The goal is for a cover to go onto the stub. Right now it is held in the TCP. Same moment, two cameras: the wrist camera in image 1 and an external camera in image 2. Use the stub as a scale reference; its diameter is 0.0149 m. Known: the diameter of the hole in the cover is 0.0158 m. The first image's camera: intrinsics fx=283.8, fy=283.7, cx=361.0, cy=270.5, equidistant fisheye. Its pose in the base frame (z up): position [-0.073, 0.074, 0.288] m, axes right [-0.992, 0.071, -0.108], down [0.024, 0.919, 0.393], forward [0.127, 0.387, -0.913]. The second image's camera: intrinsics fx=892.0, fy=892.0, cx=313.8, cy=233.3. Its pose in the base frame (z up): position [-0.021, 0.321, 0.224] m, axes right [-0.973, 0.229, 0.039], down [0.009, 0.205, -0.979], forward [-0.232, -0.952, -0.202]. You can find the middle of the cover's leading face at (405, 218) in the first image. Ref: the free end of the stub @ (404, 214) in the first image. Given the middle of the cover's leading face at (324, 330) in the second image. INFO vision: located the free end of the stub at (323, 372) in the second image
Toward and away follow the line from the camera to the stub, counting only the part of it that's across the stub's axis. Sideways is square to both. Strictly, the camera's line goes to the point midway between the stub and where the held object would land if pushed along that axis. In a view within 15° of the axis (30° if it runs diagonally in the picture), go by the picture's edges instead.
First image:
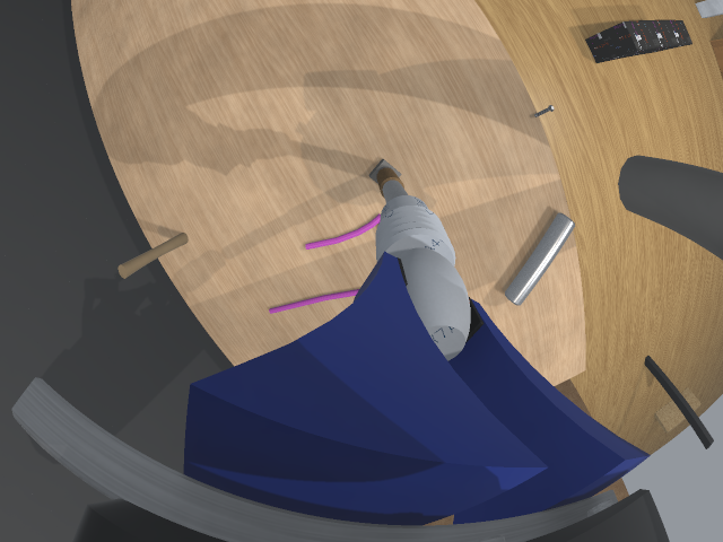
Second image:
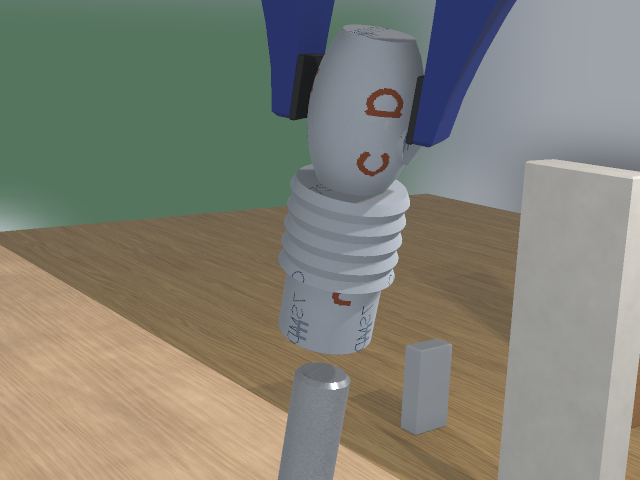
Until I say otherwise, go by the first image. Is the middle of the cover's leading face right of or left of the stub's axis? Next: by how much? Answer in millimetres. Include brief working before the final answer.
Leading end at (405, 218), stub at (404, 214)
Gap along the axis ≈ 11.4 mm
Pushed straight on, it lands at (402, 212)
Its miss has a component of 0.9 px left
Scale that way ≈ 1.9 px/mm
Offset = 0.9 / 1.9 = 0.5 mm
=> left, 0.5 mm
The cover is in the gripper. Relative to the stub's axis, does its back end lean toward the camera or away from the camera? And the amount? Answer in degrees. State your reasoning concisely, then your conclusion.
If it were straight, the cover would be seen about 19° from end-on
It's seen about 26° from end-on
Its back end leans 26 - 19 = 7° away from the camera, so its leading end points toward the camera
=> away, 7°
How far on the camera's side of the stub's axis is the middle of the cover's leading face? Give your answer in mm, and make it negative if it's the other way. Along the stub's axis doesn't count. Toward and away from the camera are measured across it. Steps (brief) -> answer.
The first image: leading end at (405, 218), stub at (404, 214)
The second image: leading end at (324, 330), stub at (323, 372)
Let g be the gap along the axis, d the offset away from the first image's camera, and s the offset to the right in the first image
s ≈ -0.5 mm
In the first image it looks 2.0 mm out along the axis: 0.31 g + 0.95 d = 2.0
In the second image it looks 10.8 mm out along the axis: 0.91 g - 0.31 d + 0.26 s = 10.8
Solving: g = 11.5 mm, d = -1.6 mm
=> 1.6
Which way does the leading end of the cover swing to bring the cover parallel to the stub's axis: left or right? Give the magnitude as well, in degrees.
left, 4°
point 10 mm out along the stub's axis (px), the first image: (407, 220)
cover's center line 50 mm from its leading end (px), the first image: (421, 282)
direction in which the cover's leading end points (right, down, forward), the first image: [0.02, -0.59, 0.81]
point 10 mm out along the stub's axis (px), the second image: (329, 337)
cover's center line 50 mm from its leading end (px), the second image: (357, 149)
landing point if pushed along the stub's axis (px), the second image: (318, 369)
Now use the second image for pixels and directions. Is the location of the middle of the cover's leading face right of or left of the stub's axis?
left
